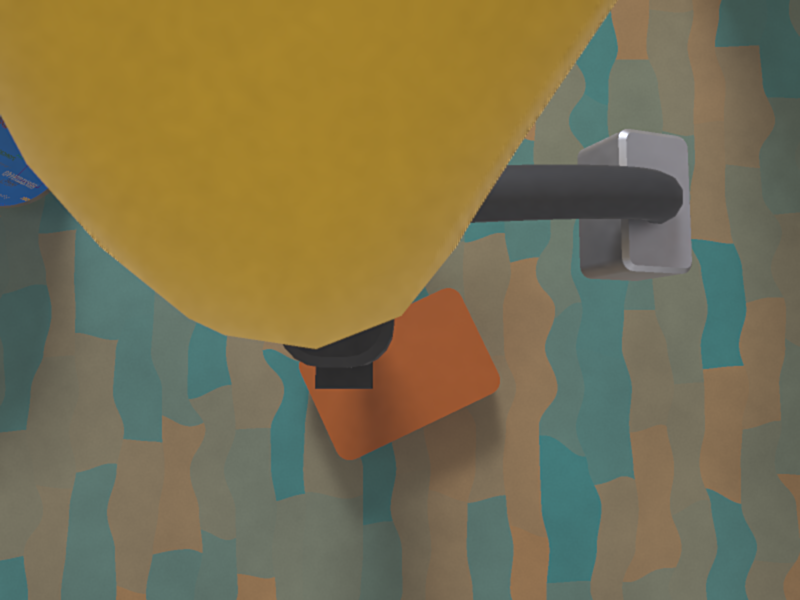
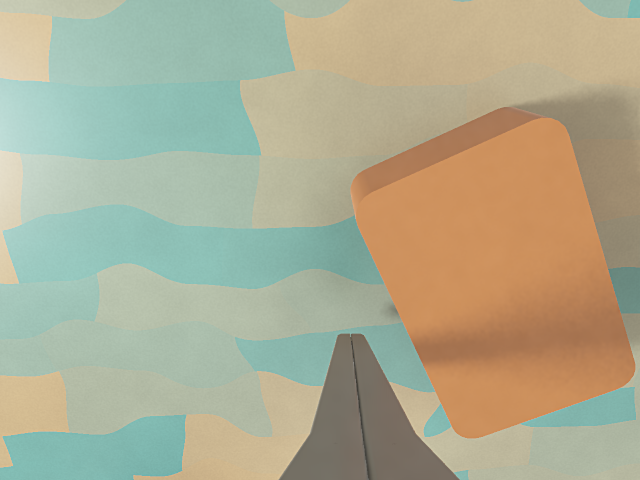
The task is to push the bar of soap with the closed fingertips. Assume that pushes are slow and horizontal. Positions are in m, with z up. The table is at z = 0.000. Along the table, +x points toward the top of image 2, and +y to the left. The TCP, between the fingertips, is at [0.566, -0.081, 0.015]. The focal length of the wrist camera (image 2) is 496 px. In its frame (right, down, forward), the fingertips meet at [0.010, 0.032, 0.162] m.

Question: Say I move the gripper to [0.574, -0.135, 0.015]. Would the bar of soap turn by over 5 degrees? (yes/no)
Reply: yes

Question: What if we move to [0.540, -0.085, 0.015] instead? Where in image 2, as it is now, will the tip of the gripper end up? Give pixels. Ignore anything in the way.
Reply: [362, 403]

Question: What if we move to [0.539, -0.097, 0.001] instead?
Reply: [391, 381]

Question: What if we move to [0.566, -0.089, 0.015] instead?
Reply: [376, 338]

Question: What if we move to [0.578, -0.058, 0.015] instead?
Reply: [280, 305]

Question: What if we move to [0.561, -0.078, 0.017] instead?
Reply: [343, 356]
